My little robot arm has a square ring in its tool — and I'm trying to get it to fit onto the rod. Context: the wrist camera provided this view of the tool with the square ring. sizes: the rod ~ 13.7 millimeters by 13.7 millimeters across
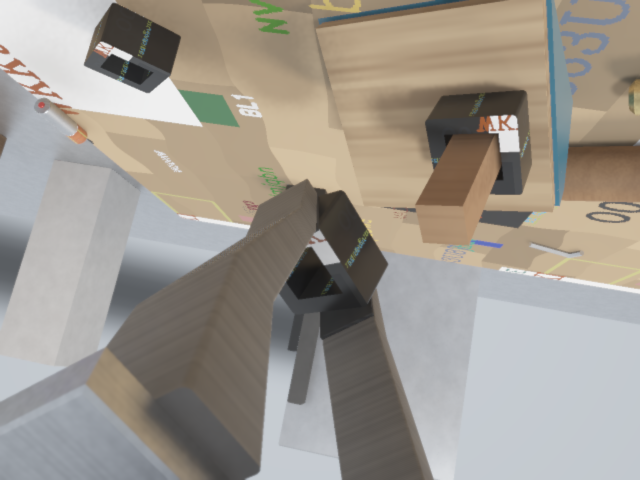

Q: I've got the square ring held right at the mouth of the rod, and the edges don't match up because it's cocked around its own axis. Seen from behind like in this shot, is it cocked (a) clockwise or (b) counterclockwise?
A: b

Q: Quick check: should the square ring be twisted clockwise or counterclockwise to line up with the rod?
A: clockwise

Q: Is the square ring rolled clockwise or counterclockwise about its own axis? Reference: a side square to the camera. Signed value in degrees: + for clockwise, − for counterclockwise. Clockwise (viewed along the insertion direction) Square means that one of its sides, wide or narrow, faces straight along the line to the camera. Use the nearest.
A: +32

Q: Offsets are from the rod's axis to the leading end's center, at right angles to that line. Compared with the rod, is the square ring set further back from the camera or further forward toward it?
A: Further back

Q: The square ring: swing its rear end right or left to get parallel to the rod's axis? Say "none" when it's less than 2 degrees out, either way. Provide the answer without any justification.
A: none

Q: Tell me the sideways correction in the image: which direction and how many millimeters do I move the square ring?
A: Right, 27.0 mm

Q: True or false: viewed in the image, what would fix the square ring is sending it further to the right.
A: True

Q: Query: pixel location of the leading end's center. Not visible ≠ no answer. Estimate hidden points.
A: (329, 236)

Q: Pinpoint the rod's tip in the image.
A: (441, 225)

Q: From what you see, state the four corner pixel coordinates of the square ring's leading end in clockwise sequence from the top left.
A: (271, 209), (343, 188), (390, 265), (318, 277)

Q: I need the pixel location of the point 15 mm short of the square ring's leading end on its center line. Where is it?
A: (308, 268)

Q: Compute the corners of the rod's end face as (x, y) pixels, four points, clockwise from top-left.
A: (414, 204), (462, 206), (468, 245), (422, 242)

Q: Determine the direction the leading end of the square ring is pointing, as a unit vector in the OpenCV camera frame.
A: [0.42, -0.61, 0.67]

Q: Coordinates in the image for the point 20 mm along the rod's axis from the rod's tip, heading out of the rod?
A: (420, 271)

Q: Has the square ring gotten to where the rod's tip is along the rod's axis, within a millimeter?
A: no

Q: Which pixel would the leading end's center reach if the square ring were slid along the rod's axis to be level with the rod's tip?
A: (337, 225)

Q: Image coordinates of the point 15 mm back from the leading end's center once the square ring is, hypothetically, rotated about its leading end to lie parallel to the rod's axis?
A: (308, 268)
